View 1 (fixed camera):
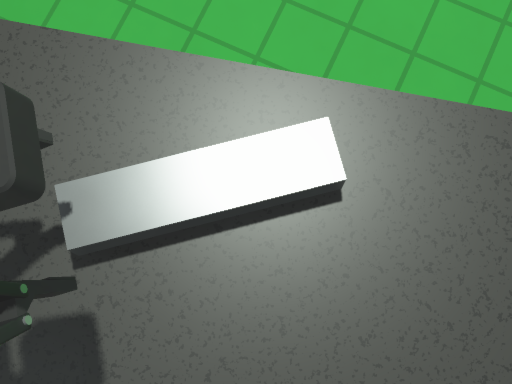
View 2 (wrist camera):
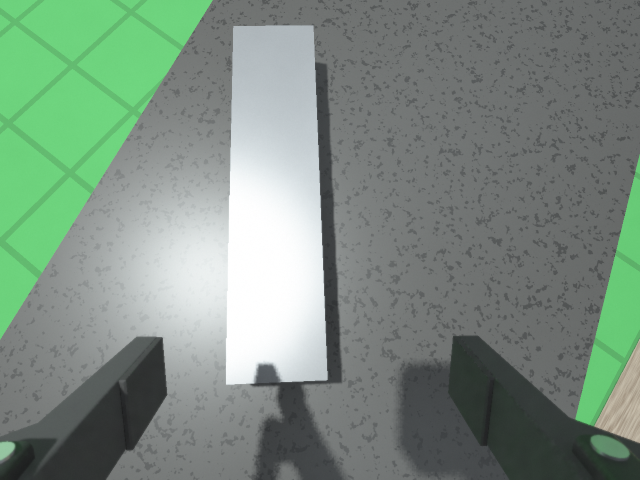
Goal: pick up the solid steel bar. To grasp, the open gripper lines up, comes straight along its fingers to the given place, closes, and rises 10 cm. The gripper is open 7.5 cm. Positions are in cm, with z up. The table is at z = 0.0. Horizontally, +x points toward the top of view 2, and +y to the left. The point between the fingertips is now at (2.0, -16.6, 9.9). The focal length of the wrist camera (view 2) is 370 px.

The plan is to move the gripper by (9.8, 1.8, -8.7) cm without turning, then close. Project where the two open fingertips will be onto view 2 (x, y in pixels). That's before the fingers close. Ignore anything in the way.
(208, 163) and (345, 165)

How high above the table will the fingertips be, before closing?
1.3 cm

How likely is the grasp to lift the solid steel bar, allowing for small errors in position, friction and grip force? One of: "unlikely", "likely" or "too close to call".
too close to call
